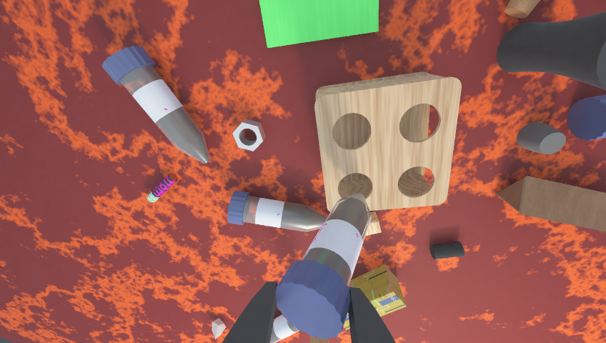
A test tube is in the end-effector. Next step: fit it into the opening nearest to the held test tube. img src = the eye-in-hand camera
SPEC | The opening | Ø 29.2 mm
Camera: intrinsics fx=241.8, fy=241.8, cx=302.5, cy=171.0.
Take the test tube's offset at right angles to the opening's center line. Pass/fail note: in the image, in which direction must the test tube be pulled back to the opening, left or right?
Left

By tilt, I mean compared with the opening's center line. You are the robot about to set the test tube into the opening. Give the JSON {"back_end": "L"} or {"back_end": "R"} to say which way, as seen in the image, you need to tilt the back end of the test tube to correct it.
{"back_end": "R"}

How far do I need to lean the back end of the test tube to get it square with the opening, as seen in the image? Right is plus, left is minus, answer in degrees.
21°

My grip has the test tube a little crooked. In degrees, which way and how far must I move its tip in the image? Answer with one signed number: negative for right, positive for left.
21°

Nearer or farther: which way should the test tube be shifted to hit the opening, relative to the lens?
Nearer

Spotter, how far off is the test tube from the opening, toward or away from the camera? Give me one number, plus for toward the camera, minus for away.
-4.6 mm

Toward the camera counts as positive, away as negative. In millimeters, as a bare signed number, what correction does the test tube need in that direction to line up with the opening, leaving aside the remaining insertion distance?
4.6
